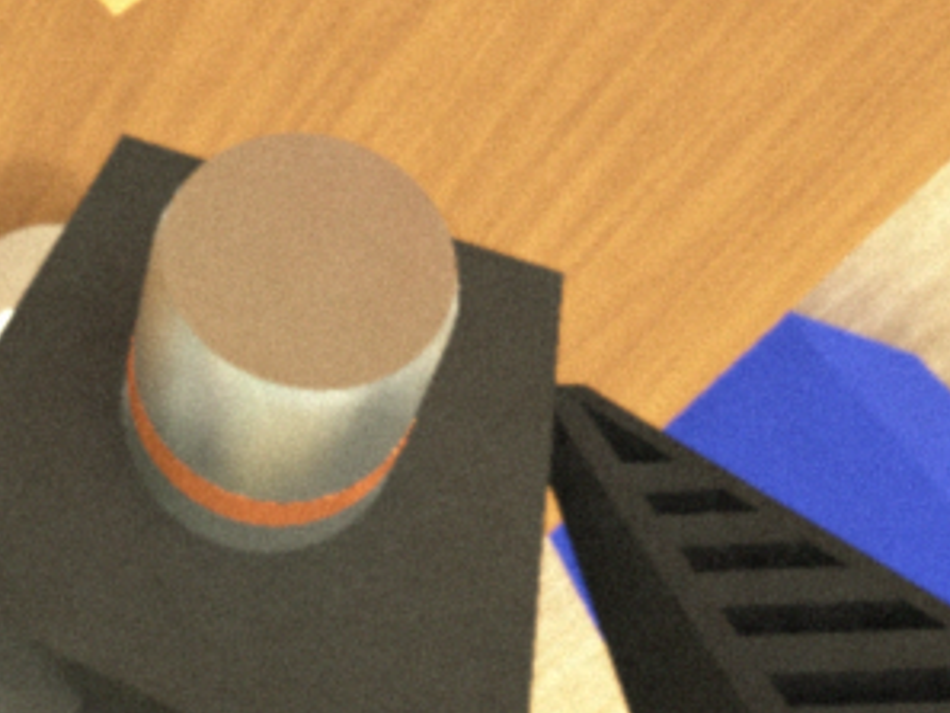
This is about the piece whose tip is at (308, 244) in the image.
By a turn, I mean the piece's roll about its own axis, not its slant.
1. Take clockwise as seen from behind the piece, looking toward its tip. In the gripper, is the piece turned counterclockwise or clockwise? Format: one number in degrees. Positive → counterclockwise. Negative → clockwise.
+26.3

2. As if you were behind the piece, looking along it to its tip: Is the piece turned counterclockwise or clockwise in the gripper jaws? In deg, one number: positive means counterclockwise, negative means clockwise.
+26.3
